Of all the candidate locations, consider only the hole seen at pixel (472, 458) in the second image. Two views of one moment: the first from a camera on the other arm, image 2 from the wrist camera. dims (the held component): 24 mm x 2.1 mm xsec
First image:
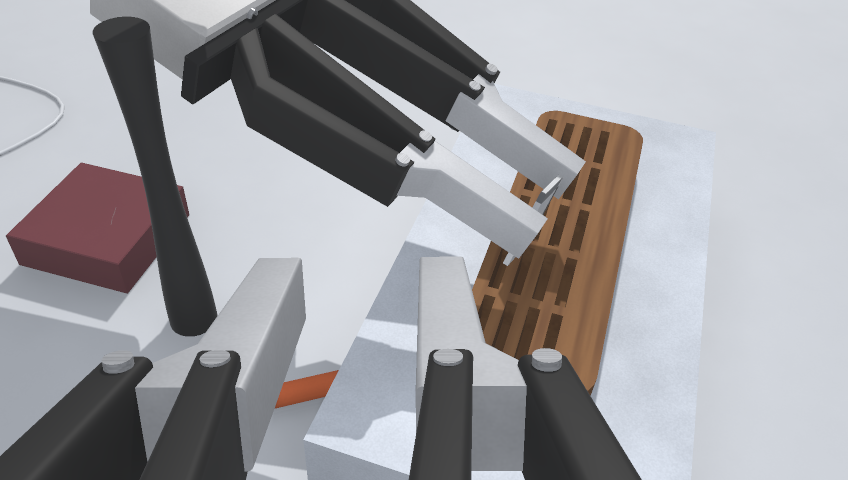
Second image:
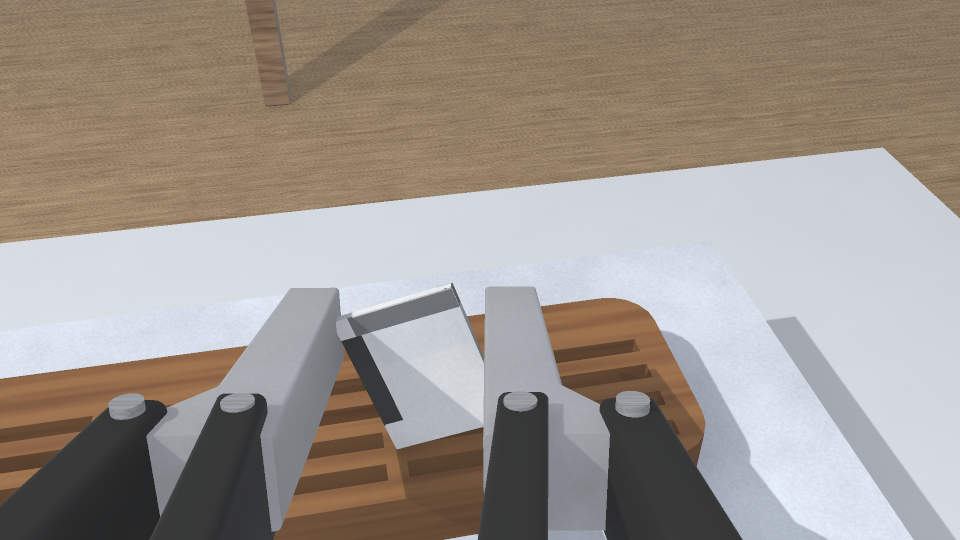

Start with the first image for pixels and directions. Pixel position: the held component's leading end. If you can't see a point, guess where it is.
(515, 253)
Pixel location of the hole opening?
(501, 264)
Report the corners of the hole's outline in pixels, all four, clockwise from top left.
(504, 240), (514, 243), (498, 289), (487, 286)
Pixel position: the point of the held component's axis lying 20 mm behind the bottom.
(538, 210)
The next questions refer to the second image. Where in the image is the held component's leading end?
(452, 432)
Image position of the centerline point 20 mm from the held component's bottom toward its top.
(415, 353)
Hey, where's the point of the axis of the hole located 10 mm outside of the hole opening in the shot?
(471, 425)
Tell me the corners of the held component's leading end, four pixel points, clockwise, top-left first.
(398, 443), (508, 414), (508, 421), (396, 450)
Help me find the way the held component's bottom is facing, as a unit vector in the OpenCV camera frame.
[0.34, 0.83, 0.43]
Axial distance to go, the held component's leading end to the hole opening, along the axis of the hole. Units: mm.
4.2 mm
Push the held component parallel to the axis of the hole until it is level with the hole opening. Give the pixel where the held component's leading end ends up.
(453, 445)
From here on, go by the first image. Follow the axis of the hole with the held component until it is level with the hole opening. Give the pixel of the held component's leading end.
(513, 261)
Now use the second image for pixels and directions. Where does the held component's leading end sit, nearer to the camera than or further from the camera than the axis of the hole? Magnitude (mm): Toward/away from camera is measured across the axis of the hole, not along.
3.6 mm further
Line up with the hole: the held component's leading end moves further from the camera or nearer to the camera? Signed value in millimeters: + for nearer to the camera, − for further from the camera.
3.6
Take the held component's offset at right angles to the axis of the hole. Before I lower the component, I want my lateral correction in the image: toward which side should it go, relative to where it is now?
The right.
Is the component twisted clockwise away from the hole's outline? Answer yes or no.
Yes
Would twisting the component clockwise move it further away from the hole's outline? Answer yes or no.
Yes
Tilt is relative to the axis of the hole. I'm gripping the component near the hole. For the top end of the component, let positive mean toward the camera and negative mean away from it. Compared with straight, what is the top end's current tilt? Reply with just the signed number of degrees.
-12
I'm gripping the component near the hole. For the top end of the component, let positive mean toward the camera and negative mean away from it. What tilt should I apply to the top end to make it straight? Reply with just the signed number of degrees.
12
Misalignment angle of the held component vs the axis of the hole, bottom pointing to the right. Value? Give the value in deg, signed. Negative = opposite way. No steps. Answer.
18
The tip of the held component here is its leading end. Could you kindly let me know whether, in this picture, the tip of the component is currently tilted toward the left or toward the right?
The tip is tilted toward the right.
